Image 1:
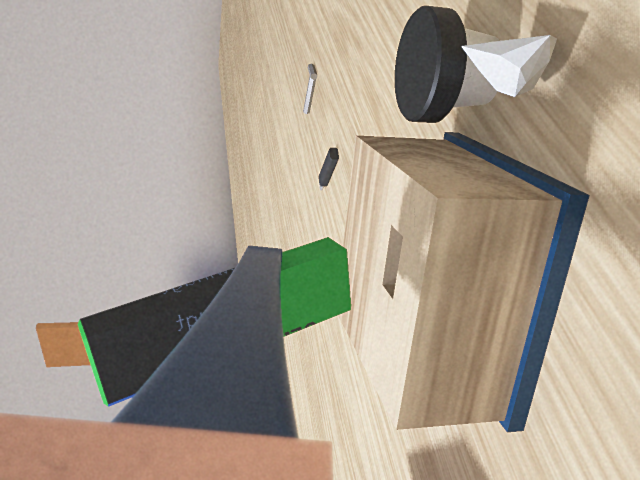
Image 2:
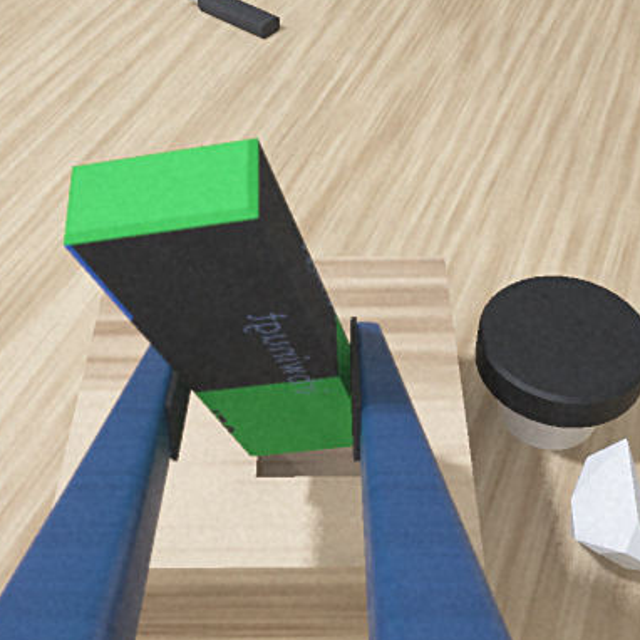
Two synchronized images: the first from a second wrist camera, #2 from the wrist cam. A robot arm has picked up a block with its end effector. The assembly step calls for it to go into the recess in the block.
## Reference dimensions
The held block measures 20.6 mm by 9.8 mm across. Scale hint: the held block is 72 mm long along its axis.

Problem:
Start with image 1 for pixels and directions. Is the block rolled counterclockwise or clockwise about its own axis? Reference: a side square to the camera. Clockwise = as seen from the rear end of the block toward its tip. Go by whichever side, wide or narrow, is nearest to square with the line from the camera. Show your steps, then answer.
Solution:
Across its tip, its midline runs from (339, 244) to (344, 299)
Square to the camera, that would run from (330, 242) to (352, 302)
So it's rolled about 33° clockwise
Answer: clockwise
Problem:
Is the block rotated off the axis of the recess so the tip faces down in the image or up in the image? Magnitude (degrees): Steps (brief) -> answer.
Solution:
Tip at (341, 272)
50 mm back along its center line: (178, 332)
If it were straight, that would be at (167, 275)
The difference has a component of 55.5 px down in the image
At about 3.75 px/mm, that's 55.5 / 3.75 = 14.8 mm
Its rear end leans asin(14.8 / 50) = 17° that way, so its tip points up in the image
Answer: 17° up
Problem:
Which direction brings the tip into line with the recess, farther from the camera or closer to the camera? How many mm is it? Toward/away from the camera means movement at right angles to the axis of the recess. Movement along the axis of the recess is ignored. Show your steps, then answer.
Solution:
Image 1: tip at (341, 272), recess at (392, 262)
Image 2: tip at (311, 423), recess at (314, 452)
Let g be the gap along the axis, d the offset away from image 1's camera, and s the offset downward in image 1
s ≈ 3.1 mm
In image 1 it looks 14.8 mm out along the axis: 0.93 g + 0.36 d = 14.8
In image 2 it looks 4.7 mm out along the axis: 0.57 g + 0.75 d - 0.32 s = 4.7
Solving: g = 18.4 mm, d = -6.4 mm
Answer: 6.4 mm farther
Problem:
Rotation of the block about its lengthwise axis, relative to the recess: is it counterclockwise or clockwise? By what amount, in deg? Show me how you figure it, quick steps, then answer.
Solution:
Across its tip, its midline runs from (339, 244) to (344, 299)
Matched to the recess, that would run from (339, 244) to (344, 299)
So it's rolled about 0°
Answer: 0°
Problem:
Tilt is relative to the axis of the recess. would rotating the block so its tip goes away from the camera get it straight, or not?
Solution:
no
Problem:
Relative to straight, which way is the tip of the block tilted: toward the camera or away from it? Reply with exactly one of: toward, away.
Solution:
away
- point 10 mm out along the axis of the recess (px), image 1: (361, 262)
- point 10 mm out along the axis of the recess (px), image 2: (313, 419)
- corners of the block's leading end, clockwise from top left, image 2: (256, 406), (365, 395), (368, 441), (256, 452)
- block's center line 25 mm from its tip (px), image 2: (273, 365)
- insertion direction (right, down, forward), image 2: [0.01, 0.71, 0.70]
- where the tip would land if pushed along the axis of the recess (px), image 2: (313, 485)
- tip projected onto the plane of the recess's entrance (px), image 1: (400, 272)
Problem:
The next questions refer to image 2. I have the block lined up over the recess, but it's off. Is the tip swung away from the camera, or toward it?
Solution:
Away from the camera.
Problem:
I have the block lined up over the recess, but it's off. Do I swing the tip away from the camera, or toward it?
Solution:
Toward the camera.
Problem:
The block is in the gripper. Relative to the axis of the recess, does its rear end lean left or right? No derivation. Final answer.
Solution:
left
